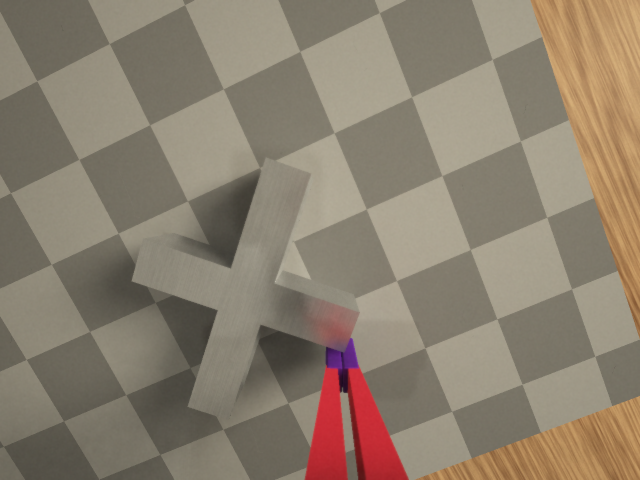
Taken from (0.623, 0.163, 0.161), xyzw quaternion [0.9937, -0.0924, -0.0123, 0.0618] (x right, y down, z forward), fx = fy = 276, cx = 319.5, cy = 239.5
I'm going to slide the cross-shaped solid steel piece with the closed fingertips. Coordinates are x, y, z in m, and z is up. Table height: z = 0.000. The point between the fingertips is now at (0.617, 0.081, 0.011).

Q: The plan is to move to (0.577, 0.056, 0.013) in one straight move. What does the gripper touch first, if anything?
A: Nothing

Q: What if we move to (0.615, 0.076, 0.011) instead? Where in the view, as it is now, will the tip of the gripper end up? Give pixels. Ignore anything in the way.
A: (336, 356)

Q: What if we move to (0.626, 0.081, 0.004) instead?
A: (353, 339)

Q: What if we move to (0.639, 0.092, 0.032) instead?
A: (381, 342)

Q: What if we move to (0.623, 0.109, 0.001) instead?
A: (340, 294)

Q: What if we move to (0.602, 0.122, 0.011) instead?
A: (300, 285)
